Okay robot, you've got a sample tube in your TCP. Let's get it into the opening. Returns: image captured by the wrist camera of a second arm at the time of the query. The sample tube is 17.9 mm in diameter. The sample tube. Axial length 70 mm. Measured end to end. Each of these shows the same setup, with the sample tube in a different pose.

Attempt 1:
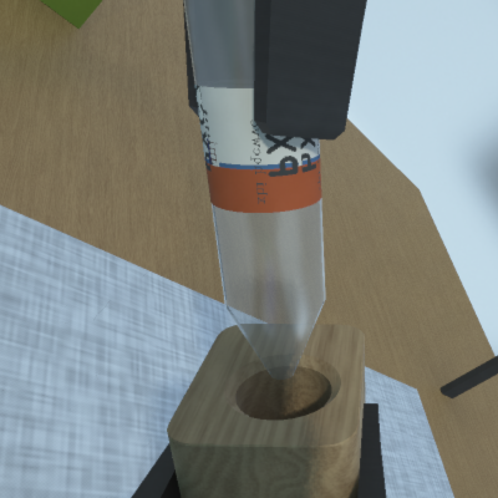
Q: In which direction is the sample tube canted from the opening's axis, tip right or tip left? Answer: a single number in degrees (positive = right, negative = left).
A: 0
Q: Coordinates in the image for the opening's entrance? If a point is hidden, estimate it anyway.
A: [283, 383]
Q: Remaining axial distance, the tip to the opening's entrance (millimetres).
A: 2.5 mm

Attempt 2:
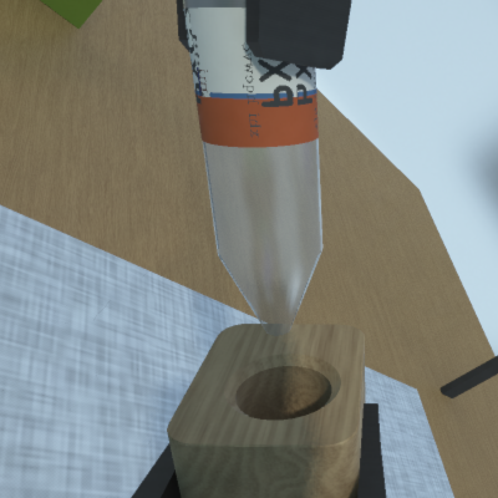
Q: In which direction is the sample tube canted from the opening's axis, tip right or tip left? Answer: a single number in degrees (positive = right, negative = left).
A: 0
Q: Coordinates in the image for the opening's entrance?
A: [283, 383]
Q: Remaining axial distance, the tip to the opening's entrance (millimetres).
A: 12.1 mm

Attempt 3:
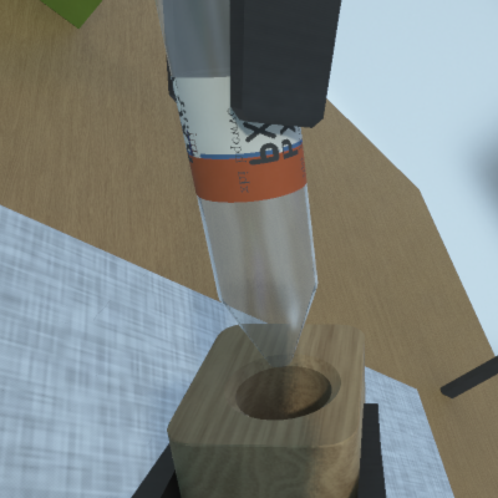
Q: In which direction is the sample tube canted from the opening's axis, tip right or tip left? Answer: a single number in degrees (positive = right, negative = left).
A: 3
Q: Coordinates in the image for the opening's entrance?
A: [283, 383]
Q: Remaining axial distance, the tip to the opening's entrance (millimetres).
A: 4.2 mm

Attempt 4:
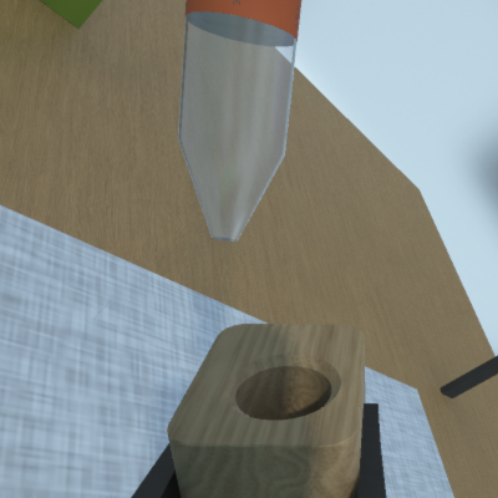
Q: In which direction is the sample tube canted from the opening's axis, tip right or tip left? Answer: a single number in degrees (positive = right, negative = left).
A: -11
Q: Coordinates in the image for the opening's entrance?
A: [283, 383]
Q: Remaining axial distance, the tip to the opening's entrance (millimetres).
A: 28.3 mm

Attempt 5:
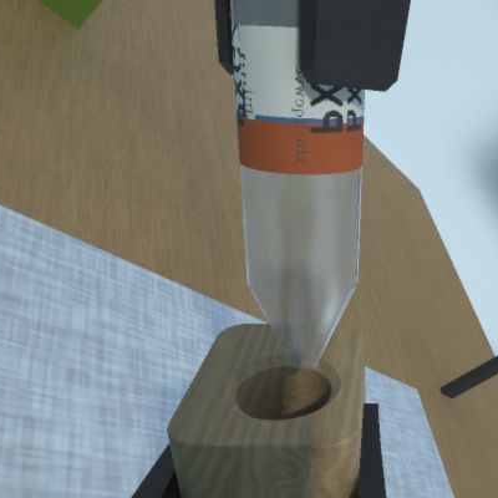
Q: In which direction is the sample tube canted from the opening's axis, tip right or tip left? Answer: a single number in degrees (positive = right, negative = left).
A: -3
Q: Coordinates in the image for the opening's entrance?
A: [283, 383]
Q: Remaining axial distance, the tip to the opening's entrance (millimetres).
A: 9.6 mm

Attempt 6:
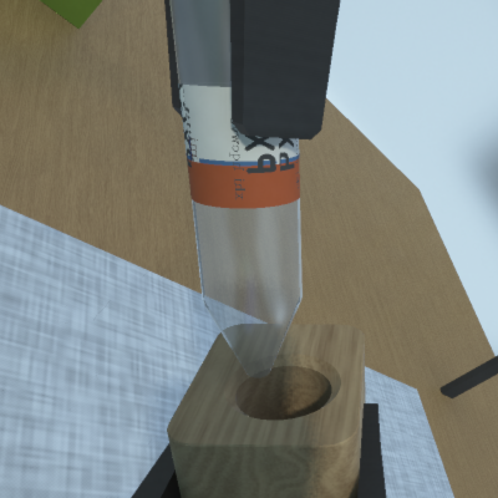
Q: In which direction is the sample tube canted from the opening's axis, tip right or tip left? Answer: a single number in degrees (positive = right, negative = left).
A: -2
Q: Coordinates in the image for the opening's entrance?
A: [283, 383]
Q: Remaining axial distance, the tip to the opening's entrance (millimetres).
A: 2.0 mm

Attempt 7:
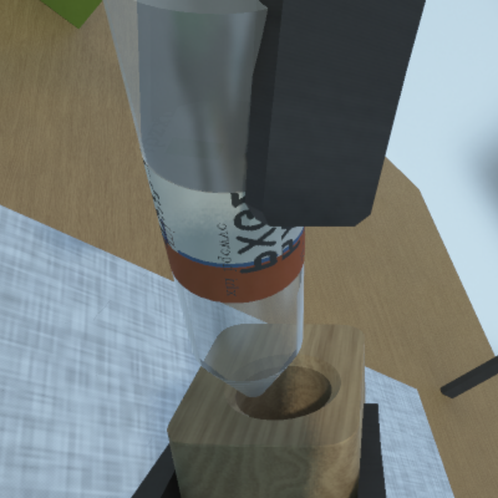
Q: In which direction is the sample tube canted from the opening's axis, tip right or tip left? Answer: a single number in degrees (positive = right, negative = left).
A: -1
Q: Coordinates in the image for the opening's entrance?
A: [283, 383]
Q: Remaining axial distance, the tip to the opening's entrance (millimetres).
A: 2.8 mm

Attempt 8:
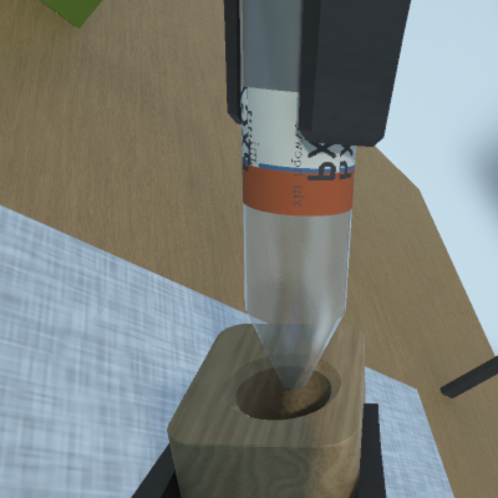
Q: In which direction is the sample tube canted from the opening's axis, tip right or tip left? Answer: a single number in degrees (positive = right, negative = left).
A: -5
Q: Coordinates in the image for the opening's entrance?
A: [283, 383]
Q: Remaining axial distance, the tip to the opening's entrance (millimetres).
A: 1.6 mm
